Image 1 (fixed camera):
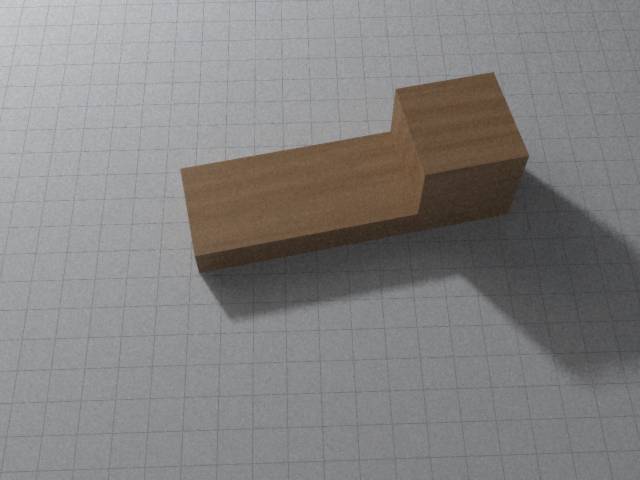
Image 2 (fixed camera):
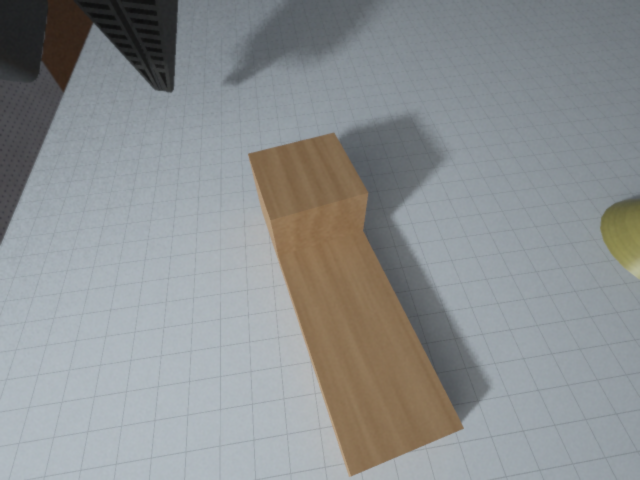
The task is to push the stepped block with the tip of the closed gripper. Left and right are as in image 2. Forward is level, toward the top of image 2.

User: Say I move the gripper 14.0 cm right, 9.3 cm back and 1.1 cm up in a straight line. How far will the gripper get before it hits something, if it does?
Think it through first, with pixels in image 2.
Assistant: Path of the gripper's tip: [164, 89] to [381, 172]
Height above the table: 3.2 cm to 4.3 cm
After 11.8 cm, a finger hits the stepped block at [315, 137].
Answer: About 11.8 cm
